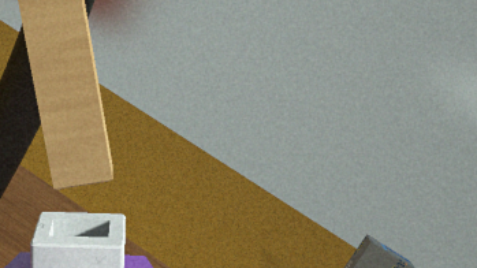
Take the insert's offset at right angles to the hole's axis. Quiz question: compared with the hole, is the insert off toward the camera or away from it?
Toward it
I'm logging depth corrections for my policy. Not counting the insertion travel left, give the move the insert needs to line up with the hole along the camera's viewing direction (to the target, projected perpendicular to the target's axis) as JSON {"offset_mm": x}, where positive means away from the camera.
{"offset_mm": 2}
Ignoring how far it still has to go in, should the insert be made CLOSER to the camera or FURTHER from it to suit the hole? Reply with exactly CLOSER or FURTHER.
FURTHER
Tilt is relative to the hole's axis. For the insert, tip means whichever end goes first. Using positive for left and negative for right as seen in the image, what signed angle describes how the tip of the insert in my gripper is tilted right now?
-11°
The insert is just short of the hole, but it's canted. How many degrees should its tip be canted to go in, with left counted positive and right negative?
+11°
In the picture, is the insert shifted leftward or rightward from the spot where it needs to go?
It's shifted rightward.
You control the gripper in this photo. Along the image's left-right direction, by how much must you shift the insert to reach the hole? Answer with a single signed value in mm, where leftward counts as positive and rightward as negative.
+1 mm
